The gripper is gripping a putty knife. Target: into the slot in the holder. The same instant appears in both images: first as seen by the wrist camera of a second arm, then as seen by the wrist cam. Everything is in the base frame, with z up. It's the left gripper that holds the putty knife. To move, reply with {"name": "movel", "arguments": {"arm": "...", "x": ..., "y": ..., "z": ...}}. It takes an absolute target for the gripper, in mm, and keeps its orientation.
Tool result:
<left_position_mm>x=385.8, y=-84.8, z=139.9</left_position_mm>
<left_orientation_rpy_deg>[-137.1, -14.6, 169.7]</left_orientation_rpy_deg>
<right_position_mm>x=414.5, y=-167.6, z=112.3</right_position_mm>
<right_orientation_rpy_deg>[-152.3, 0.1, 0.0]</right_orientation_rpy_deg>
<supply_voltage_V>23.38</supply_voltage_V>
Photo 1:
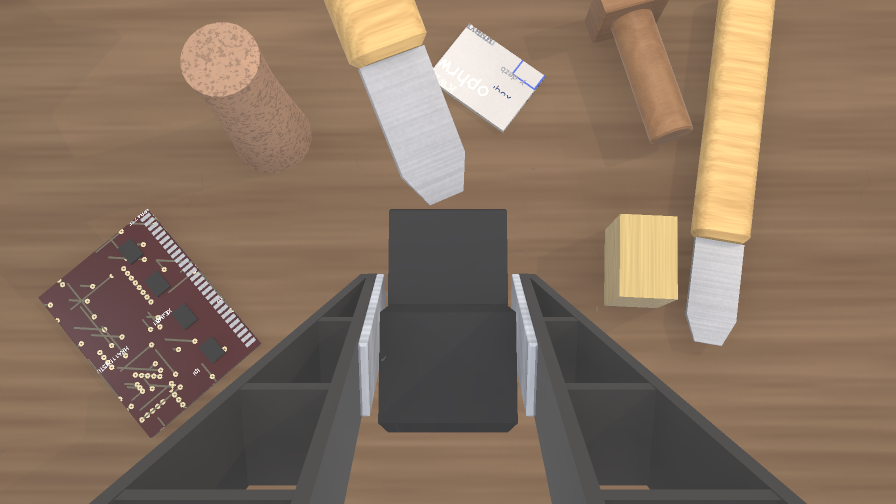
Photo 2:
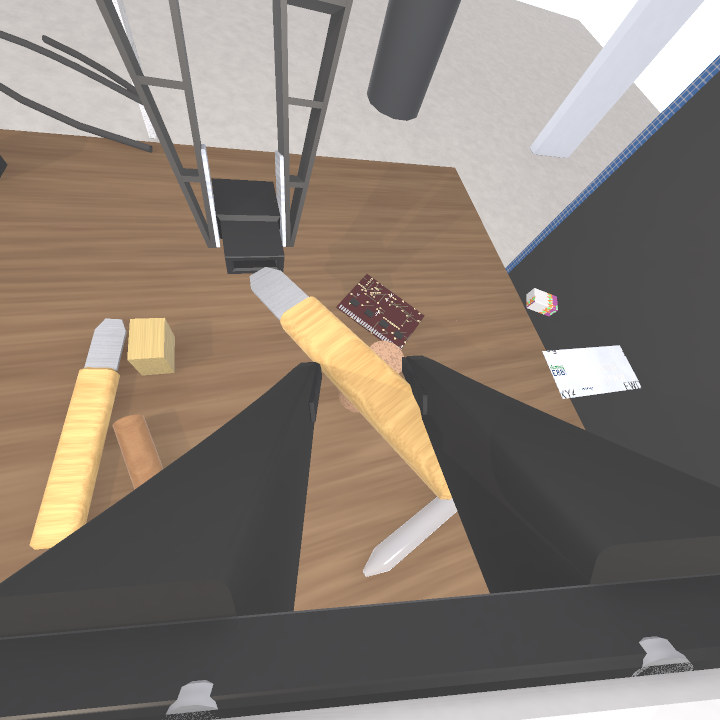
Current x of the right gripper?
414.5
